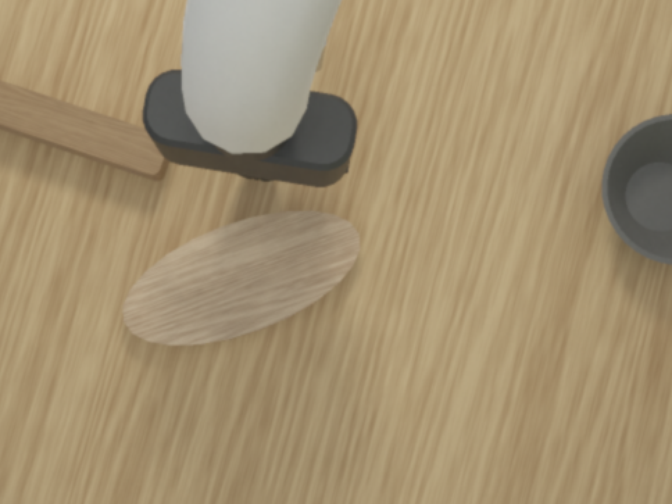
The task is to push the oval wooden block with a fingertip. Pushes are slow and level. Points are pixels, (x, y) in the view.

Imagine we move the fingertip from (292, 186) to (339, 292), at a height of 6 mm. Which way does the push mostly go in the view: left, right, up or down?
down

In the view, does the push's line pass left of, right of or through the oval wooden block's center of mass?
Right of it

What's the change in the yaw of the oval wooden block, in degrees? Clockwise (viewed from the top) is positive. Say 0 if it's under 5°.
38
